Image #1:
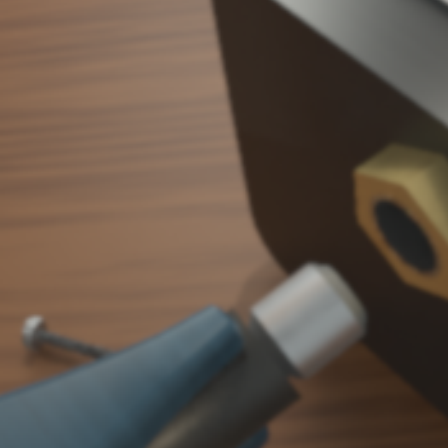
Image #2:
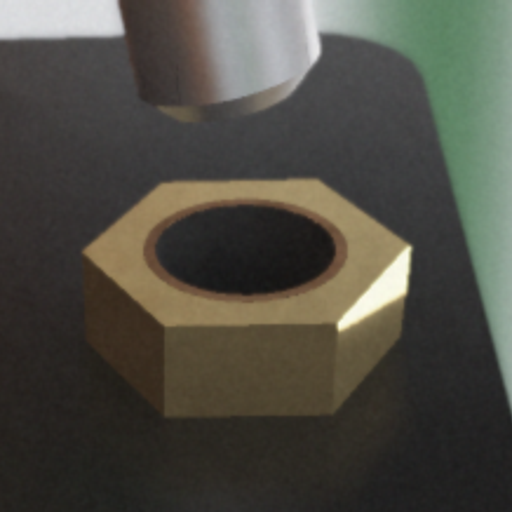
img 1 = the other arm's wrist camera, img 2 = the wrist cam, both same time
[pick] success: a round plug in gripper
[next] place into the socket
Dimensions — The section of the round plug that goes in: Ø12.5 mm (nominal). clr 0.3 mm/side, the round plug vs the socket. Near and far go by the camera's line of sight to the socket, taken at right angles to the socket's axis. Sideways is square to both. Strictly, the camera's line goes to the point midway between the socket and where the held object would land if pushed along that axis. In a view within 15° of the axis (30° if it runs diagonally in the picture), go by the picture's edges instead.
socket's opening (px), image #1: [404, 236]
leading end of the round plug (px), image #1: [346, 291]
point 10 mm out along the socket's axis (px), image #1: [353, 276]
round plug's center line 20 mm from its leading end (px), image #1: [233, 378]
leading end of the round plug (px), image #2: [232, 96]
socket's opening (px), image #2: [245, 248]
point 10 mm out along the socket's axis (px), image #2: [249, 118]
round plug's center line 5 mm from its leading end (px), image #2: [218, 23]
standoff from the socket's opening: 11.9 mm
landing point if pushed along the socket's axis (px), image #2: [228, 252]
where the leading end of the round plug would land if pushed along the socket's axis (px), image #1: [407, 243]

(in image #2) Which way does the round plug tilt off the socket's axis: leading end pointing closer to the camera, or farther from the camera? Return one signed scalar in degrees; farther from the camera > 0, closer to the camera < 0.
-6

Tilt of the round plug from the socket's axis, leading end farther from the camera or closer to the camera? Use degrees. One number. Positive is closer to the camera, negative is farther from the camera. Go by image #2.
6

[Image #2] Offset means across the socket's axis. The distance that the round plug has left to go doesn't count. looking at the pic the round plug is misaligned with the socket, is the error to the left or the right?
to the left

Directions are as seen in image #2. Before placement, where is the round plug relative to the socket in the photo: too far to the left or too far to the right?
It's too far to the left.

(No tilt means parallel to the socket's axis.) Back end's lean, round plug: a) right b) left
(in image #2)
b

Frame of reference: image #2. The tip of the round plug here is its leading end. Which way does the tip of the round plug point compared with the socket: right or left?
Right
